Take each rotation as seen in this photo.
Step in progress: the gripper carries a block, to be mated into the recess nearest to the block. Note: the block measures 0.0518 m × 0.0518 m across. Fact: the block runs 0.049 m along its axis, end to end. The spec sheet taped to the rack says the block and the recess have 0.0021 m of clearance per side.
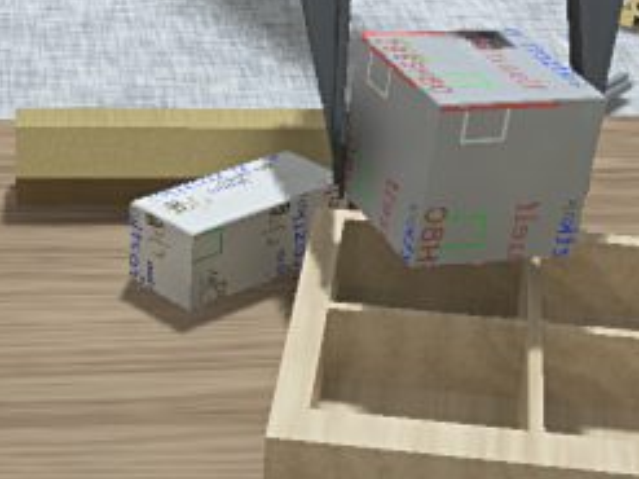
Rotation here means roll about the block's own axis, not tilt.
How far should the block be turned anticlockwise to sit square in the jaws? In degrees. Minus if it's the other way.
-26
